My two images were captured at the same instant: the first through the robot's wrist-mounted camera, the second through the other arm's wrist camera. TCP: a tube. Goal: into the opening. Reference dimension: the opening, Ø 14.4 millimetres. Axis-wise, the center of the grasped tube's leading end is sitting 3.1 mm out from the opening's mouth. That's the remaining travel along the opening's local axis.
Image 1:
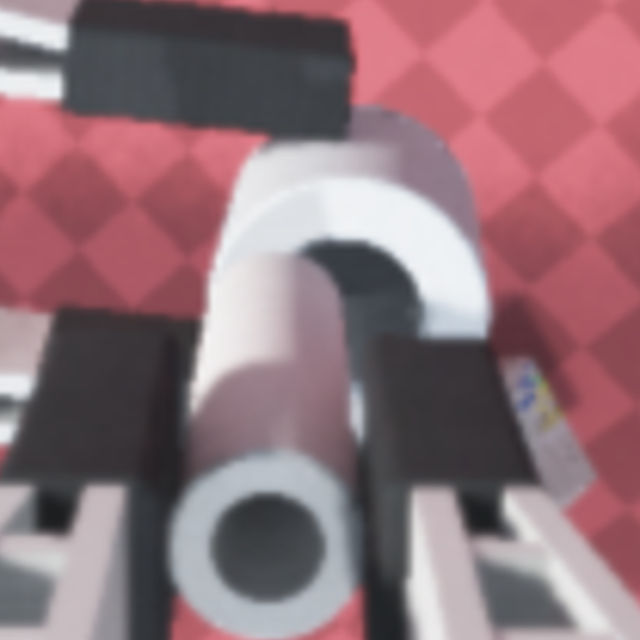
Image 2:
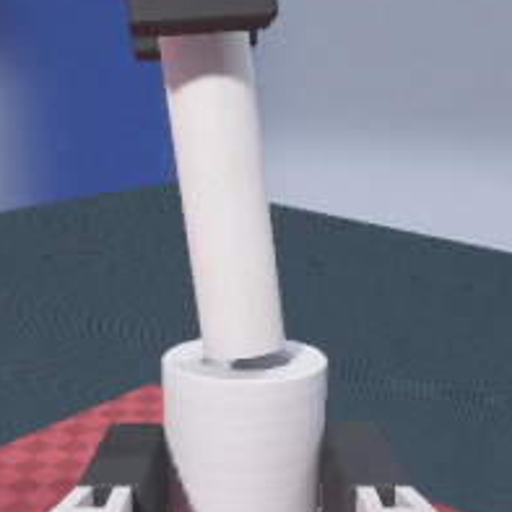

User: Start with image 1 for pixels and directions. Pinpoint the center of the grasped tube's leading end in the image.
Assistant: [275, 316]
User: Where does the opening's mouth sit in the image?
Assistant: [347, 313]
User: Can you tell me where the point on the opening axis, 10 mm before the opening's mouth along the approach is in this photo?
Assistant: [344, 354]
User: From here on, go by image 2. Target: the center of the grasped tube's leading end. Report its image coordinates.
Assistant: [244, 348]
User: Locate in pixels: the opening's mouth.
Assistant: [244, 356]
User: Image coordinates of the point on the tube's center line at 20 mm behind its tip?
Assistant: [227, 216]
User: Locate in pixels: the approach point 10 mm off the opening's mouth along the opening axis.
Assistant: [245, 294]
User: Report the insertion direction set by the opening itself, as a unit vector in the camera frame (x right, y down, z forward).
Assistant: [-0.01, 0.95, 0.30]
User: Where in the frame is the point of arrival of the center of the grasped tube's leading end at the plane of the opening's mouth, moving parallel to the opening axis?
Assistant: [244, 367]
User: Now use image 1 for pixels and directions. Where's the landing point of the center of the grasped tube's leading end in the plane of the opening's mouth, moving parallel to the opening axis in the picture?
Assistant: [277, 304]
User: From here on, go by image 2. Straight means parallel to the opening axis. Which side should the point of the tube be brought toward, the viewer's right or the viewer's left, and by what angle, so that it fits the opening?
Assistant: The viewer's left, 8°
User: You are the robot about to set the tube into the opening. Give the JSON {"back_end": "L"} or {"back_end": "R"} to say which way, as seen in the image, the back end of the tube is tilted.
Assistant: {"back_end": "L"}
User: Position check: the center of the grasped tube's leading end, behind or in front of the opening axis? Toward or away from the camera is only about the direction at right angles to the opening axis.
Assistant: In front
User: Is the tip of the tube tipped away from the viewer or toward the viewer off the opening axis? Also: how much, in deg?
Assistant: Toward, 2°
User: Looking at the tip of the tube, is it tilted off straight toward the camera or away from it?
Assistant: Toward
